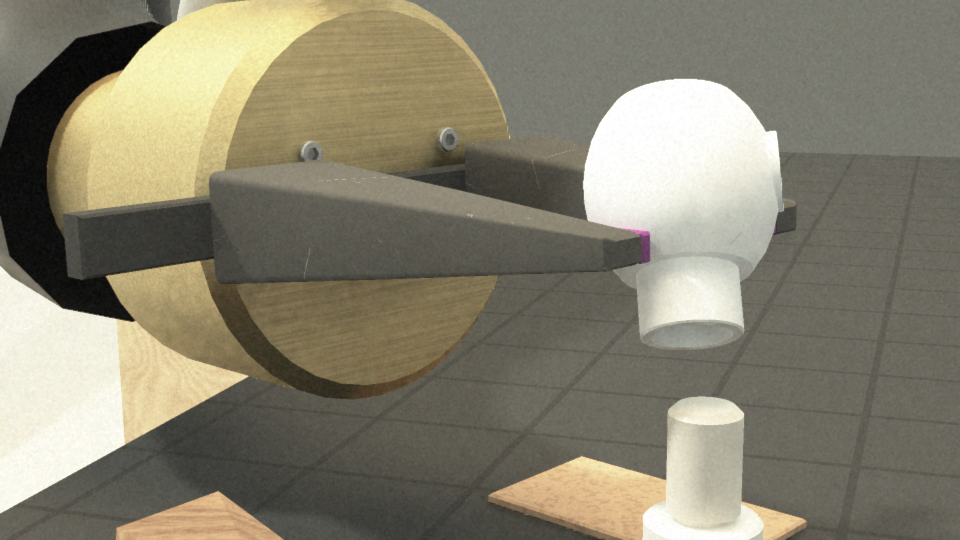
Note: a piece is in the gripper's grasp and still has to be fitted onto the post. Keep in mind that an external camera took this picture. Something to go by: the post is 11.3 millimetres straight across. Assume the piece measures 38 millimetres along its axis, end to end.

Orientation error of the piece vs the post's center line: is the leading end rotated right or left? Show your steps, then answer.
Leading end at (692, 336)
30 mm back along its center line: (677, 153)
If it were straight, that would be at (696, 136)
The difference has a component of 20.2 px left
At about 6.69 px/mm, that's 20.2 / 6.69 = 3.0 mm
Its back end leans asin(3.0 / 30) = 6° that way, so its leading end points right
Answer: right

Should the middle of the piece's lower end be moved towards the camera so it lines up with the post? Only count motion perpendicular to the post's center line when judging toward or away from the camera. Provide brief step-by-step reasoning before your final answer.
Leading end at (692, 336), post at (705, 405)
Gap along the axis ≈ 9.9 mm
Pushed straight on, it lands at (690, 400)
Its miss has a component of 4.5 px away from the camera
Scale that way ≈ 1.97 px/mm
Offset = 4.5 / 1.97 = 2.3 mm
Answer: yes

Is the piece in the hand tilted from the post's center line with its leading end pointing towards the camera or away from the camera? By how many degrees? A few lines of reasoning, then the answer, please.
If it were straight, the piece would be seen about 76° from end-on
It's seen about 106° from end-on
Its back end leans 106 - 76 = 30° away from the camera, so its leading end points towards the camera
Answer: towards, 30 deg

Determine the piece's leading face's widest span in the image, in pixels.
104 px

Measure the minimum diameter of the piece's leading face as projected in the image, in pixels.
28 px

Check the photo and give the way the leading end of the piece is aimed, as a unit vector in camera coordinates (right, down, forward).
[0.02, 0.94, -0.33]

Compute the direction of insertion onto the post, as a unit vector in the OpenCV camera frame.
[0.01, 0.98, 0.20]

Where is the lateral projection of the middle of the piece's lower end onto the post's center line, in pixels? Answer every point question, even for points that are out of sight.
(707, 340)
